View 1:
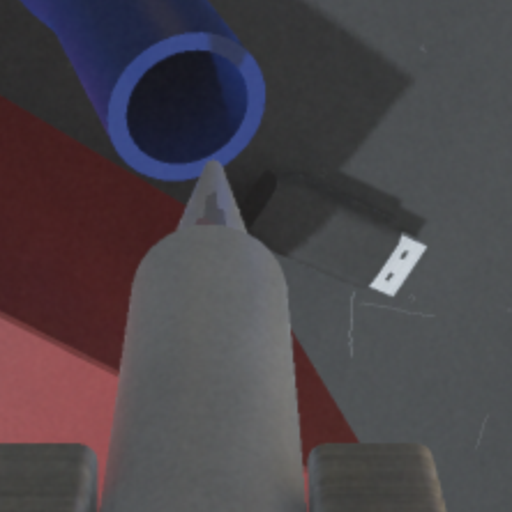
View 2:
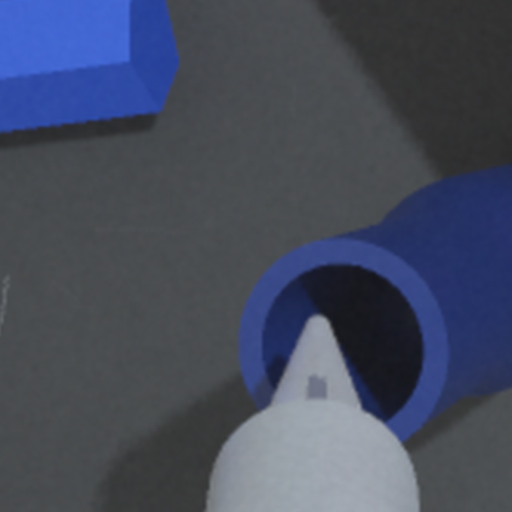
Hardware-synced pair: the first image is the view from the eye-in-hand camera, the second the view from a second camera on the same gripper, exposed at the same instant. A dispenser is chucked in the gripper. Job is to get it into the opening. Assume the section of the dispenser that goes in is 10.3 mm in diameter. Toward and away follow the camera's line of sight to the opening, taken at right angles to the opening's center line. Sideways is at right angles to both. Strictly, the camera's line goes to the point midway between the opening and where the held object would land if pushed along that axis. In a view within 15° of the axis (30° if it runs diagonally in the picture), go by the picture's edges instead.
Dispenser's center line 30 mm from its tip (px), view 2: [313, 482]
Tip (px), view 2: [317, 327]
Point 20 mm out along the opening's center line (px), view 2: [273, 381]
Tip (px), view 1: [213, 168]
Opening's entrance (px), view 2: [341, 348]
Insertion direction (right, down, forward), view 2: [0.27, 0.04, 0.96]
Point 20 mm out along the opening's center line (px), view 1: [242, 193]
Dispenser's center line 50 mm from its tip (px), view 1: [206, 398]
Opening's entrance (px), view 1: [187, 107]
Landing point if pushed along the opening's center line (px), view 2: [347, 314]
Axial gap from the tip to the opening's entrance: 9.4 mm
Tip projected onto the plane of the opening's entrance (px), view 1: [189, 130]
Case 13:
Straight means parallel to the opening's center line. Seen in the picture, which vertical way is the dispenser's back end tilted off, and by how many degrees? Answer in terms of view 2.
Down, 19°
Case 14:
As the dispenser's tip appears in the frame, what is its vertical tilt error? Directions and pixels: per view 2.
Tip tilted up
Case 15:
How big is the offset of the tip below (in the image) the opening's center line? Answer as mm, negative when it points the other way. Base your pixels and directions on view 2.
-2.5
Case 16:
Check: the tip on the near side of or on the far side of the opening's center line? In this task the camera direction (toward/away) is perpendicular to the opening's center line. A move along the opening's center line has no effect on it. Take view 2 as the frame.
Near side
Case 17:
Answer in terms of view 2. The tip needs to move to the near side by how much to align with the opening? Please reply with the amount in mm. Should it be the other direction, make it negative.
-1.8
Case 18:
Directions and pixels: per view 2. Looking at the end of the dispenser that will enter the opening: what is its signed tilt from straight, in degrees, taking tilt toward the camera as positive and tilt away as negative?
-9°
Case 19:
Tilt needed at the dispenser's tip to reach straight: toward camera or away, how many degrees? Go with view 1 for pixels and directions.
Toward, 17°
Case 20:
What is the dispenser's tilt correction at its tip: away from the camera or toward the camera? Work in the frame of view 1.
The tip needs 17° toward the camera.
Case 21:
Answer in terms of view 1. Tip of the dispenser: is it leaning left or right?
Right.
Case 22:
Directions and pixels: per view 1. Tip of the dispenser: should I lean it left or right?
Left.
